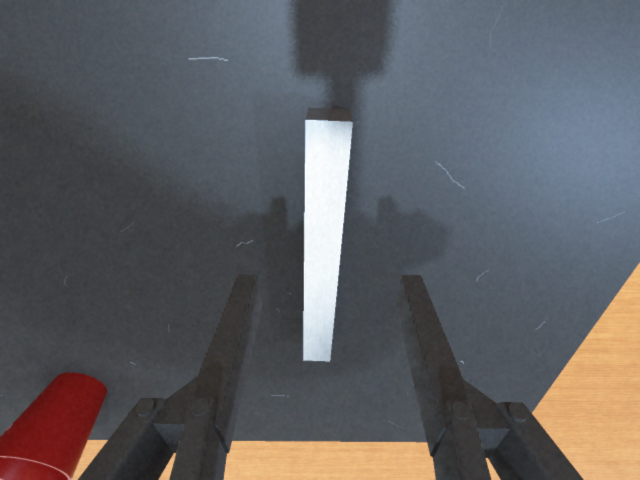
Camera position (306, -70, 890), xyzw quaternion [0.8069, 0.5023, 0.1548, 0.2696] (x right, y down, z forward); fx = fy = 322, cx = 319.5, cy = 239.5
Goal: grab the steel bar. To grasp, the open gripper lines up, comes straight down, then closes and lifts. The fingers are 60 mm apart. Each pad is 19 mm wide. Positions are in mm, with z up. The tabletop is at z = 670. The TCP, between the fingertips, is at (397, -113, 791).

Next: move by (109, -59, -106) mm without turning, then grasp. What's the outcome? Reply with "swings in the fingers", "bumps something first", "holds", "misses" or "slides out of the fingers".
swings in the fingers

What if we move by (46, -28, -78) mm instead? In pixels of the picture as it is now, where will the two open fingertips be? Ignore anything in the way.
(280, 266) and (362, 266)

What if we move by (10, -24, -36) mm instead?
(245, 269) and (352, 269)

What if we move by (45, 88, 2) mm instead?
(490, 298) and (634, 298)
